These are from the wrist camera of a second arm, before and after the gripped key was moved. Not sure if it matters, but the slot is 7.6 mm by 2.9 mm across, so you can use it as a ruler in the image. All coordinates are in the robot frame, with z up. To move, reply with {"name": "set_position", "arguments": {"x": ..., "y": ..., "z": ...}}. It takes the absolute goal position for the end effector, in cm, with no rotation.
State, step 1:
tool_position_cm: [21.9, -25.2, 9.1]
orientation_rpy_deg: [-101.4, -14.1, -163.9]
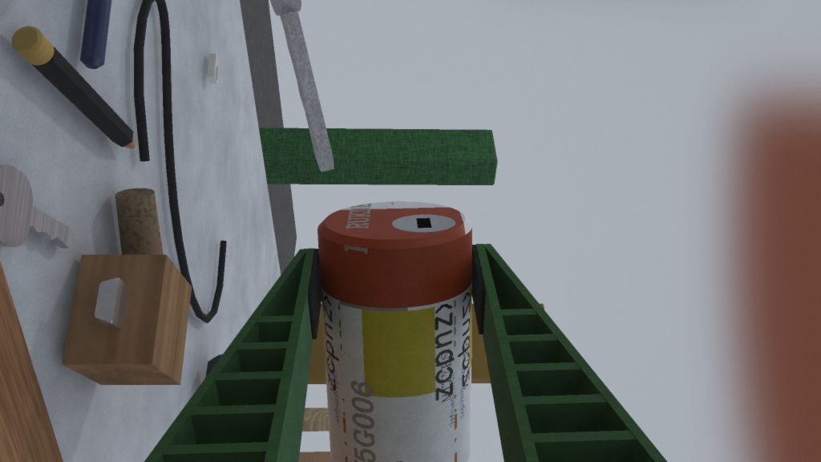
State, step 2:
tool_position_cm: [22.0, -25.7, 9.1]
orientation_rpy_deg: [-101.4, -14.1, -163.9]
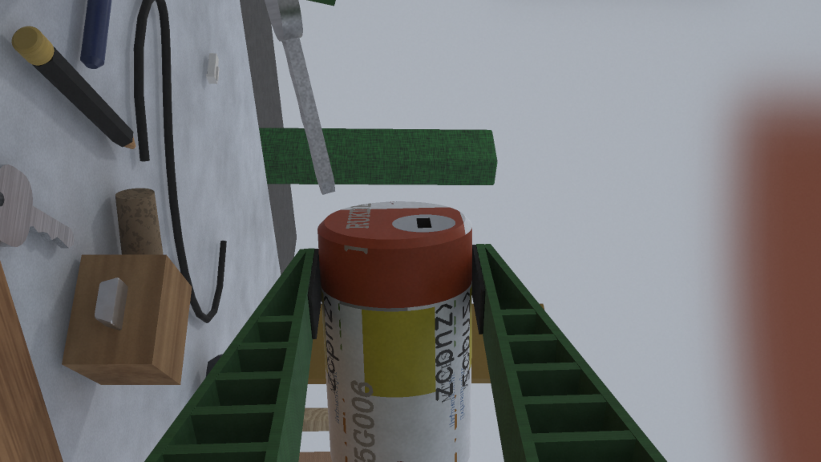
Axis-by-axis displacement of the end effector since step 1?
[0.1, -0.5, 0.0]
